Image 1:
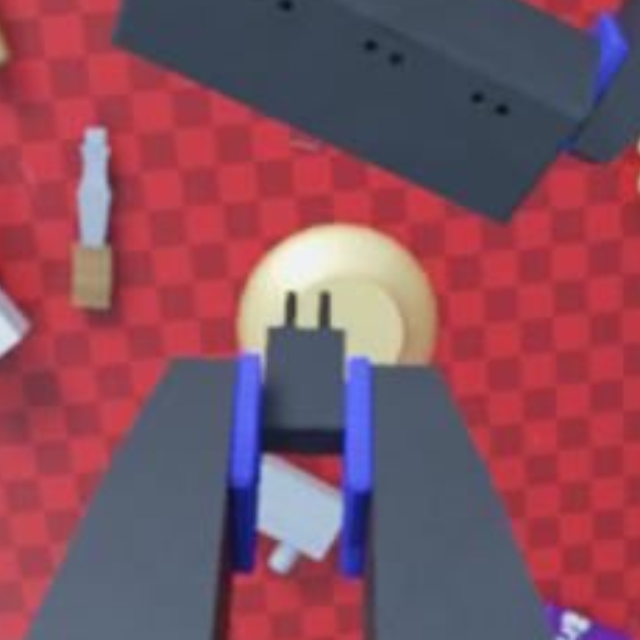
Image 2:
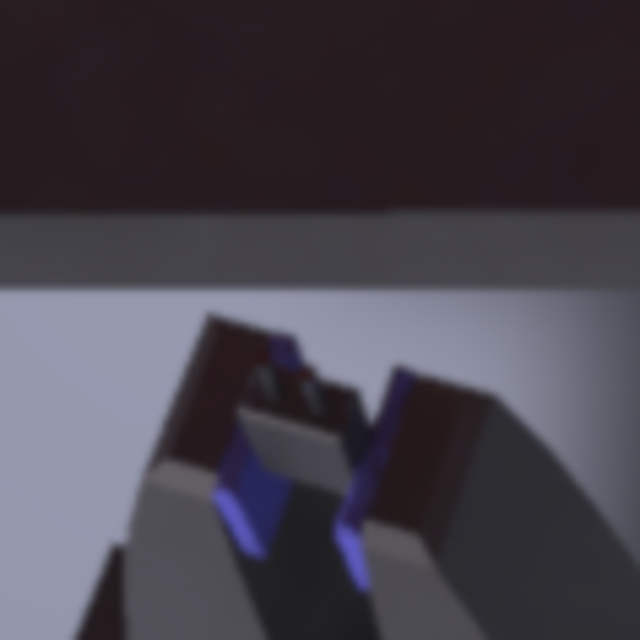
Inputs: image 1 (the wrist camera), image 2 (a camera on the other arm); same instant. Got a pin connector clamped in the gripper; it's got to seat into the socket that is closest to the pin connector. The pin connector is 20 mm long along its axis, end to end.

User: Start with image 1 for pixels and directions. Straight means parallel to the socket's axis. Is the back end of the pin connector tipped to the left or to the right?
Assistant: right
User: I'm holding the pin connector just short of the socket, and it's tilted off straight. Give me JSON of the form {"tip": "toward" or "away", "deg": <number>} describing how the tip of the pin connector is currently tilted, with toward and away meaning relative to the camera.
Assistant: {"tip": "away", "deg": 8.3}
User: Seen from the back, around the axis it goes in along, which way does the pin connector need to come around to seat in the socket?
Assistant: Clockwise
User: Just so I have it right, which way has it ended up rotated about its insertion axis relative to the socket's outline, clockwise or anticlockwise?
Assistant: Anticlockwise
